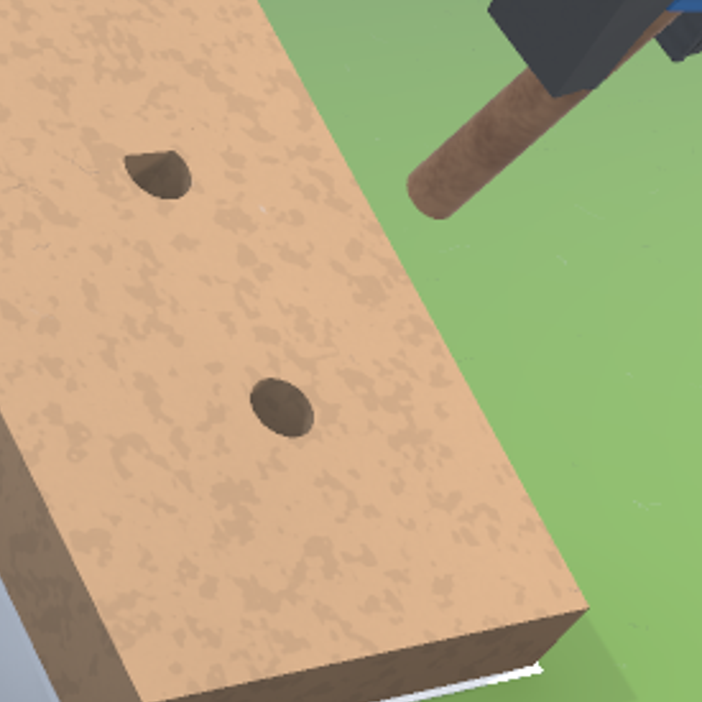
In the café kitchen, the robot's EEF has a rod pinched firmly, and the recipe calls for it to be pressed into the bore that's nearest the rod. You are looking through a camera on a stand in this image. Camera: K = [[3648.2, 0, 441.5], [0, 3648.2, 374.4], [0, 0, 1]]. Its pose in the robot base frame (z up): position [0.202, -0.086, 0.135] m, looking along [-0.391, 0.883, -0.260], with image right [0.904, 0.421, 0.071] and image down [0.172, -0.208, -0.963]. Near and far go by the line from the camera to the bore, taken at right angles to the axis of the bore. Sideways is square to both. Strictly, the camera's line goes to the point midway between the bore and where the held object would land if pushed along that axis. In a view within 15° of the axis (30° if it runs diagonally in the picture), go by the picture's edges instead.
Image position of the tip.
(431, 194)
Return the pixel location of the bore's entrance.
(282, 407)
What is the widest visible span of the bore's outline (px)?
71 px
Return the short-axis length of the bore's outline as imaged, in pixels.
49 px
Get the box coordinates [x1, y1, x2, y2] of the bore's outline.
[250, 378, 314, 437]
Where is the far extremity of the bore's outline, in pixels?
(297, 388)
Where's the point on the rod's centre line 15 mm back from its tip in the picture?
(517, 116)
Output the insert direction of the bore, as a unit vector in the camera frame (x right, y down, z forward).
[-0.48, 0.57, 0.67]
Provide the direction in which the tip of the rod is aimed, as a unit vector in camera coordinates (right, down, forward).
[-0.55, 0.46, 0.69]
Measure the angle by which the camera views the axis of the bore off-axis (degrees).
46°
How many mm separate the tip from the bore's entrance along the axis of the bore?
39.0 mm
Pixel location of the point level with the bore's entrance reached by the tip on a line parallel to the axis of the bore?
(254, 415)
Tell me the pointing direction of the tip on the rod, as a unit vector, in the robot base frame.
[-0.69, 0.28, -0.66]
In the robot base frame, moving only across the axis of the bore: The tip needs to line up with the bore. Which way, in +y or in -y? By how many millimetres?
+y, 3.8 mm
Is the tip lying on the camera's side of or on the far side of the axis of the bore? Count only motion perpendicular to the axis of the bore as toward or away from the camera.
Camera's side
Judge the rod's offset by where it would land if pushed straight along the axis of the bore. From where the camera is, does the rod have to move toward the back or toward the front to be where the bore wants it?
back
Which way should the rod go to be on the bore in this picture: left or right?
right
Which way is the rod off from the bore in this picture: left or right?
left
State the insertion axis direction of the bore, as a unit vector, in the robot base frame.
[-0.60, 0.27, -0.75]
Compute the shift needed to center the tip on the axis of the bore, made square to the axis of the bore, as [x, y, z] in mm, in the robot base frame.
[1.3, 3.8, 0.3]
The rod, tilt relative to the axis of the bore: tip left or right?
Left
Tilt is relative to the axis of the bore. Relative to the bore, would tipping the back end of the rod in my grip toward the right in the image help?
No
